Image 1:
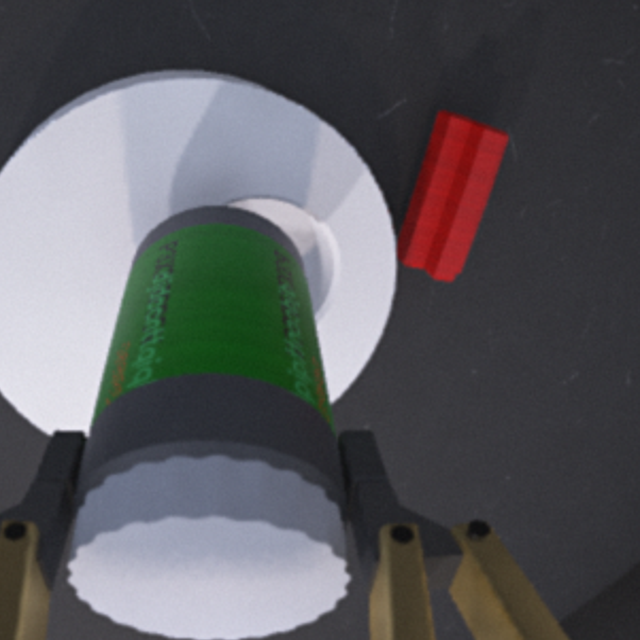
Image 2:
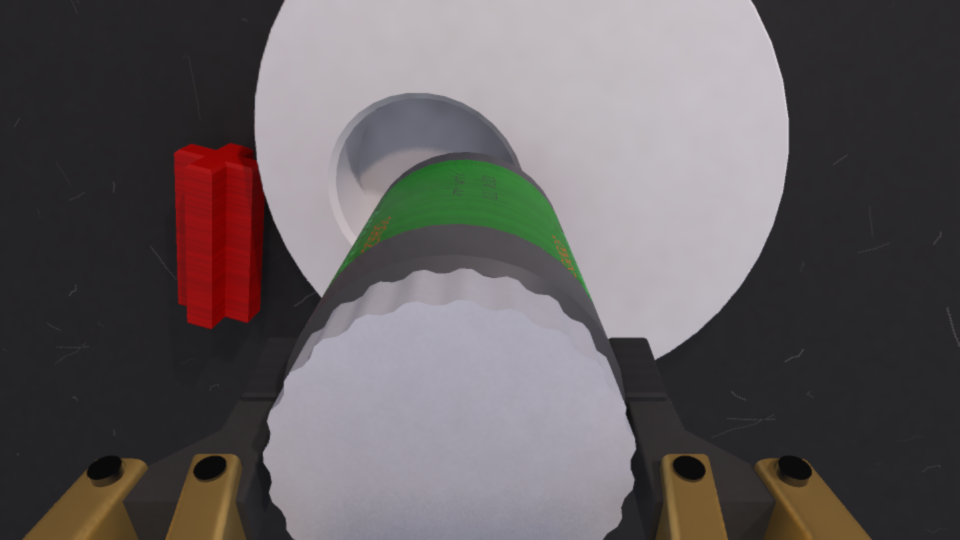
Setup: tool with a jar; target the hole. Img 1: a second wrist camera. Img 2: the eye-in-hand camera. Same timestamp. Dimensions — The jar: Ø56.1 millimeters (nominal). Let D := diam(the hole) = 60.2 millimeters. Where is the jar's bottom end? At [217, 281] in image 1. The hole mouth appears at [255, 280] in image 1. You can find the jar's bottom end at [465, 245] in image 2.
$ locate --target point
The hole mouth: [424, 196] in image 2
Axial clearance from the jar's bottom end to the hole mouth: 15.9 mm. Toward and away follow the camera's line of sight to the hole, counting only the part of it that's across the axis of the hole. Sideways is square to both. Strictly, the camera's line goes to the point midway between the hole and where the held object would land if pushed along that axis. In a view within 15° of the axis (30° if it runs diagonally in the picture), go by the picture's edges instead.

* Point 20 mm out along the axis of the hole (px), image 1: [268, 307]
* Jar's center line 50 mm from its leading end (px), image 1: [214, 389]
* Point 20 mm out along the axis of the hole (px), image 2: [407, 219]
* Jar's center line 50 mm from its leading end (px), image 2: [460, 314]
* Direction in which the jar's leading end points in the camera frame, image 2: [0.00, -0.34, 0.94]
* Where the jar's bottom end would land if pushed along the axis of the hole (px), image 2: [475, 225]
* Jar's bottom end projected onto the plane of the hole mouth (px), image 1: [210, 261]
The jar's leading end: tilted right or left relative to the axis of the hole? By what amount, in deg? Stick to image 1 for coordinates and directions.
Right, 12°
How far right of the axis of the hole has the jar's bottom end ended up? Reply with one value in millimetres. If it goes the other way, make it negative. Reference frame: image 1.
-12
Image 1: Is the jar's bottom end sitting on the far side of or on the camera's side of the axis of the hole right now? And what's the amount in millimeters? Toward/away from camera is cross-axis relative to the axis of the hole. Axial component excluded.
Camera's side, 14 mm
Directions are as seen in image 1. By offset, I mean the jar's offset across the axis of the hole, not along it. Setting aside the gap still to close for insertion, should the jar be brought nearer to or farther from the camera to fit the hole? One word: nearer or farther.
farther
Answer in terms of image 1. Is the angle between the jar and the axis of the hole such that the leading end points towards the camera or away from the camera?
Towards
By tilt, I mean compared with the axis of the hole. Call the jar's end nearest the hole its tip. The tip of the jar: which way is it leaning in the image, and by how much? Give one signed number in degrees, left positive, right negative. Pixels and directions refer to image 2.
5°
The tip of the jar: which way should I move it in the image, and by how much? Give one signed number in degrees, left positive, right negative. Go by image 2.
-5°
